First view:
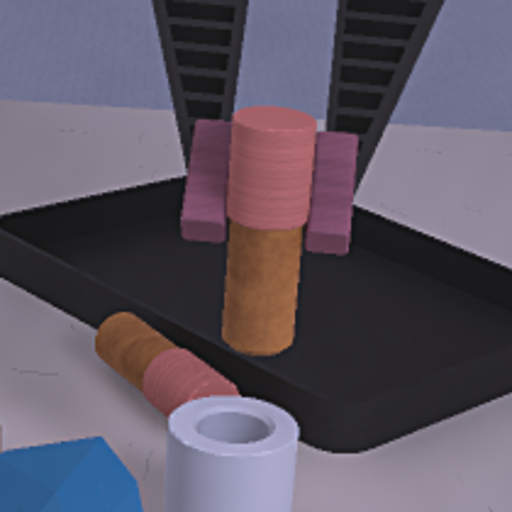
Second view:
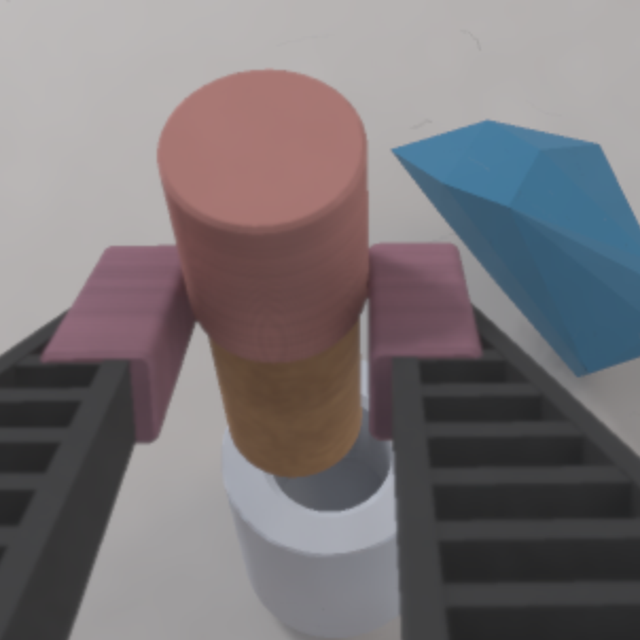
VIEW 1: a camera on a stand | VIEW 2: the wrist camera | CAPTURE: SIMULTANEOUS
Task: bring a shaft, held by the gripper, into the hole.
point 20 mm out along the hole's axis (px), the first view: [239, 352]
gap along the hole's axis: 20.3 mm
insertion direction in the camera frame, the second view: [-0.01, 0.55, 0.83]
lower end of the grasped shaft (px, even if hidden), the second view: [295, 422]
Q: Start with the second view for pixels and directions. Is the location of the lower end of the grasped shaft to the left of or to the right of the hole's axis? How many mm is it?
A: 4.5 mm left
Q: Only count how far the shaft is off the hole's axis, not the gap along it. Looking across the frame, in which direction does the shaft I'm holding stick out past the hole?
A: To the left.
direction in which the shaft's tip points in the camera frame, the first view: [-0.09, 0.91, 0.40]
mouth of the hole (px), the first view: [233, 424]
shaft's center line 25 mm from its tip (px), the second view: [284, 327]
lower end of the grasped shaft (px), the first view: [256, 344]
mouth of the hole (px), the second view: [330, 450]
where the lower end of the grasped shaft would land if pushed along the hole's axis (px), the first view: [251, 416]
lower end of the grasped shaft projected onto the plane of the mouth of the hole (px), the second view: [303, 482]
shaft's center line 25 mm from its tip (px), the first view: [264, 251]
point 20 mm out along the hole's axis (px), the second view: [326, 388]
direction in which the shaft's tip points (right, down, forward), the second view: [-0.01, 0.55, 0.83]
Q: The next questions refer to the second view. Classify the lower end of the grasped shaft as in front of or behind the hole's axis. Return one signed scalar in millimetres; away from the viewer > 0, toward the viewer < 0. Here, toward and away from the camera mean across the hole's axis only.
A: -4.7
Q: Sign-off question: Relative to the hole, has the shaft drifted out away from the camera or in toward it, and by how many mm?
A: In toward the camera, 4.7 mm
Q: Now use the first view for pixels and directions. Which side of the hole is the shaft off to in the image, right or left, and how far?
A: Right, 4.2 mm
